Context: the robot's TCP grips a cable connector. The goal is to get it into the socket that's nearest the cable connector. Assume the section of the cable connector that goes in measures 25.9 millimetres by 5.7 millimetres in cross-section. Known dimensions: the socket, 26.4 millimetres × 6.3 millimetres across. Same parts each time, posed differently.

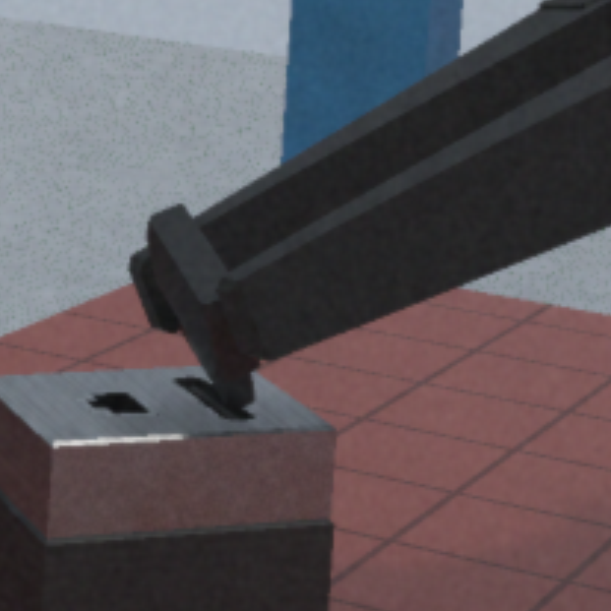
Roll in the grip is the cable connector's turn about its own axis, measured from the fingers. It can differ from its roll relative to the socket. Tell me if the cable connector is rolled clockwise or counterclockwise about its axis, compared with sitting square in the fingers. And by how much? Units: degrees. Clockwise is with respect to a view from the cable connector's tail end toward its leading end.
Clockwise, 11°
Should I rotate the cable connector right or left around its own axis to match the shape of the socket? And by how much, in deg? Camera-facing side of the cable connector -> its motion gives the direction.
0°
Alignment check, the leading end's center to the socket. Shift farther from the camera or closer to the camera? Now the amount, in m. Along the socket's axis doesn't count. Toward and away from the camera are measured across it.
Closer, 0.0001 m
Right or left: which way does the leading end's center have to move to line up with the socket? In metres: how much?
Right, 0.0001 m
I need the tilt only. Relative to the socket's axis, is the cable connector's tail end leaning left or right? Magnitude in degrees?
Left, 11°
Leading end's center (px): [215, 359]

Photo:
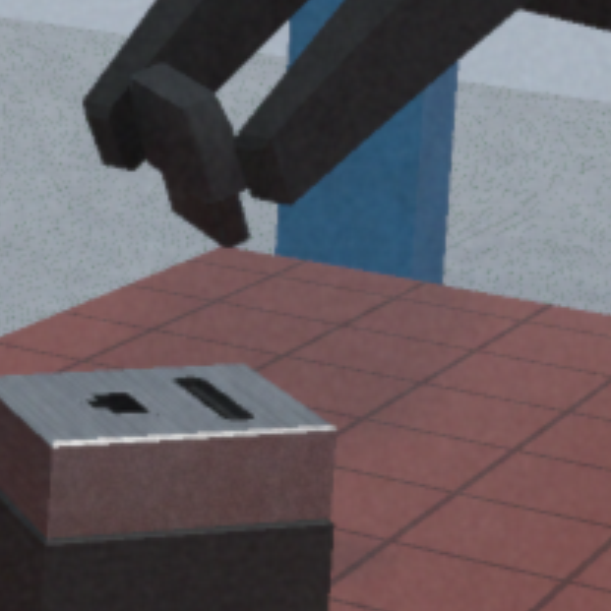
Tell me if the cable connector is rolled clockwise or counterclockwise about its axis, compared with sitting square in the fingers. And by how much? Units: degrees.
Clockwise, 28°
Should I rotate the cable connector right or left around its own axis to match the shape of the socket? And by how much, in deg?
Left, 1°
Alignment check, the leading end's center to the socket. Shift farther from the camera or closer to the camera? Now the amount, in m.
Closer, 0.0039 m
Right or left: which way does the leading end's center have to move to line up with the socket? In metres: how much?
Right, 0.0024 m
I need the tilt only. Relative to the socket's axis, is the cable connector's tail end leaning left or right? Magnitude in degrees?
Left, 18°
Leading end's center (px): [210, 224]

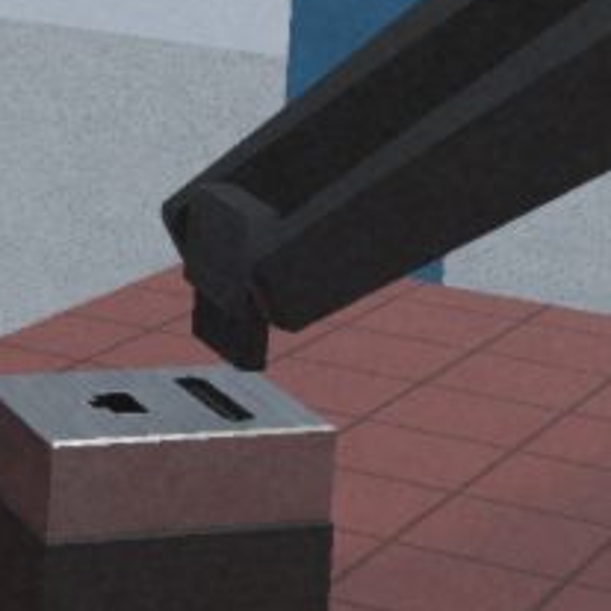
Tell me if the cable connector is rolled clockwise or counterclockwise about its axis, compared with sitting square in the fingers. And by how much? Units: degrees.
Clockwise, 2°
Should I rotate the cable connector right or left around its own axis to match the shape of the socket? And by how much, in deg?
Right, 2°
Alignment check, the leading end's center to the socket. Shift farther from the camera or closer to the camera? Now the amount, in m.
Farther, 0.0050 m
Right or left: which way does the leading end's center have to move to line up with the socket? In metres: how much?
Left, 0.0021 m
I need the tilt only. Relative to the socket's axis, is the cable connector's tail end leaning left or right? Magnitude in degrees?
0°
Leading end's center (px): [228, 351]

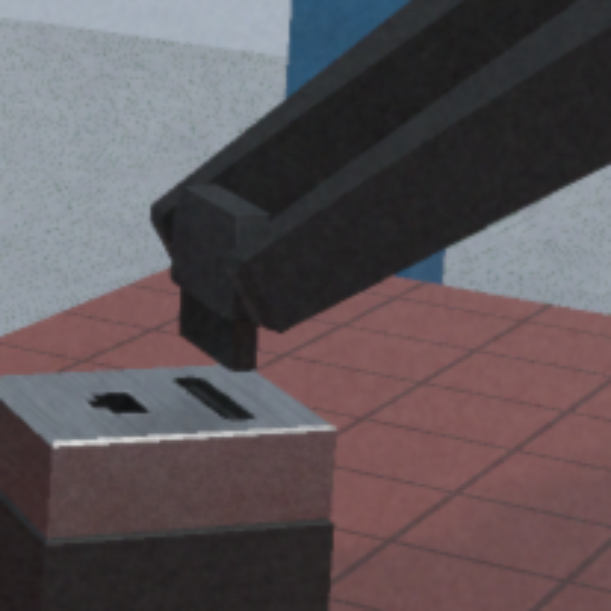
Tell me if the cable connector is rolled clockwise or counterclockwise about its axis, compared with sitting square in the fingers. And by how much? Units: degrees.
0°
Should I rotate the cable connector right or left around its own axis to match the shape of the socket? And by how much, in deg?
0°
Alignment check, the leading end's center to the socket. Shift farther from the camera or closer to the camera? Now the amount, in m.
0.0000 m
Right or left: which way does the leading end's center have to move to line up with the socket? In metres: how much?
0.0000 m
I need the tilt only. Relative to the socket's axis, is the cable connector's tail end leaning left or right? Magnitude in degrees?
0°
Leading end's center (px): [216, 351]
